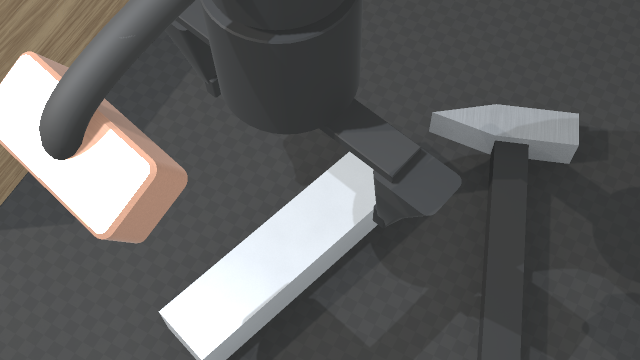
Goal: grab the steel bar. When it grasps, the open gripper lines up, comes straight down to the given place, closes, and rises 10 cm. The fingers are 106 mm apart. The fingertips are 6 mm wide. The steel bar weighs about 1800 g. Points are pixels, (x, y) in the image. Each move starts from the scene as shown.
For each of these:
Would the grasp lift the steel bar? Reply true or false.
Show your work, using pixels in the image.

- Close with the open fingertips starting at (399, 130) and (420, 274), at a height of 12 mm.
Way in: clear.
The fingers overlap it by 19 mm from their tips.
They meet a corner or a slope.
That's too steep for friction to hold.
Answer: false

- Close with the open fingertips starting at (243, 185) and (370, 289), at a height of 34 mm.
Way in: clear.
Between the pads: nothing. They close 3 mm short of it.
Answer: false
